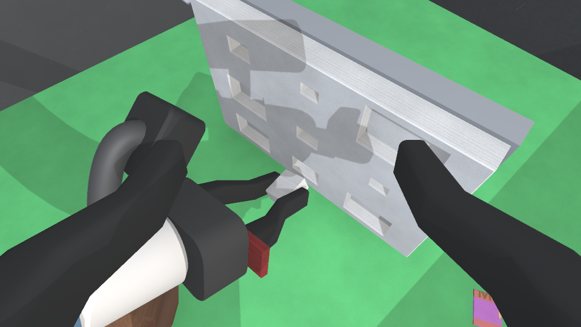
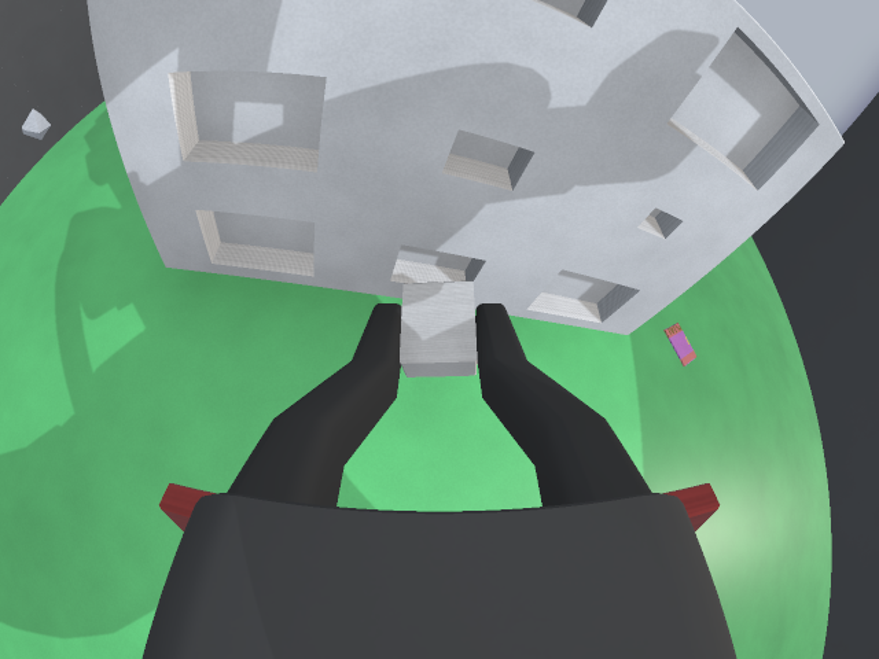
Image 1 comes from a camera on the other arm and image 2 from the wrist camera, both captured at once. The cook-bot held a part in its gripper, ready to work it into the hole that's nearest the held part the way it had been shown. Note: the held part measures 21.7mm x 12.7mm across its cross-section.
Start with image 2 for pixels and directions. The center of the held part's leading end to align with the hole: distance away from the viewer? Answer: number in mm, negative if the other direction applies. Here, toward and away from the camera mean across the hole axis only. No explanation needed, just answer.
2

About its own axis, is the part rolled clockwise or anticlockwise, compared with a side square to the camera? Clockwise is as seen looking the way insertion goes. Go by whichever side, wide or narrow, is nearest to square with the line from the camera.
Anticlockwise

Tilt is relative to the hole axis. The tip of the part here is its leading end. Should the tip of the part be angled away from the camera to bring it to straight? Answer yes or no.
yes

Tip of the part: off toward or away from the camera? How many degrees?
Toward, 3°

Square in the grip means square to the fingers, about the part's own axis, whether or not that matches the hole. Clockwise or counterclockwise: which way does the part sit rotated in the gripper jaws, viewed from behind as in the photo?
Counterclockwise

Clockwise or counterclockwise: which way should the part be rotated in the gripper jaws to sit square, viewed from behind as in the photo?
Clockwise

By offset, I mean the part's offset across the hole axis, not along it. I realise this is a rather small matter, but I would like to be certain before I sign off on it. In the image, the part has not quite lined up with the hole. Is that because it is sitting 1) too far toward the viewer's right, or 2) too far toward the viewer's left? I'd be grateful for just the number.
1

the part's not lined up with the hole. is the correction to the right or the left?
to the left

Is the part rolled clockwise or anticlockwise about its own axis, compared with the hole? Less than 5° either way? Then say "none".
Anticlockwise

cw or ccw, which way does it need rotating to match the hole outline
cw
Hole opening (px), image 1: (305, 170)
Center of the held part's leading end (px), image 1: (297, 177)
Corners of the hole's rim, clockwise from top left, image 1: (292, 155), (319, 174), (317, 185), (292, 167)
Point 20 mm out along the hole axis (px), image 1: (289, 186)
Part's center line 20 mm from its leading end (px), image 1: (282, 194)
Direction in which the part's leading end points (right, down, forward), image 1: [0.65, -0.67, 0.36]
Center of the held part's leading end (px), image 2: (439, 292)
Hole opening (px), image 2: (436, 270)
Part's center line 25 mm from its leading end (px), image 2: (439, 364)
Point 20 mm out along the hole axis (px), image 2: (436, 320)
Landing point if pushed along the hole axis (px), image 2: (439, 267)
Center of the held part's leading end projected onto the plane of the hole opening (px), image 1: (305, 169)

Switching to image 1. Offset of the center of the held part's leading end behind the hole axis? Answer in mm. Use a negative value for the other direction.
-2
